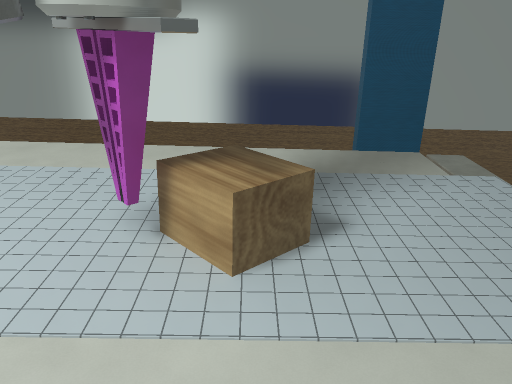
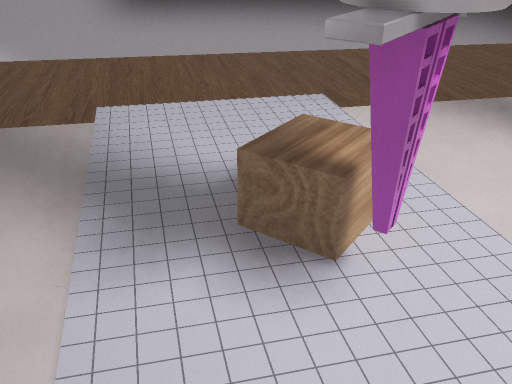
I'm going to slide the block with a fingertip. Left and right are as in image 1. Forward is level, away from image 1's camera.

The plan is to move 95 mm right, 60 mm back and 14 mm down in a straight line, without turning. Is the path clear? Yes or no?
No
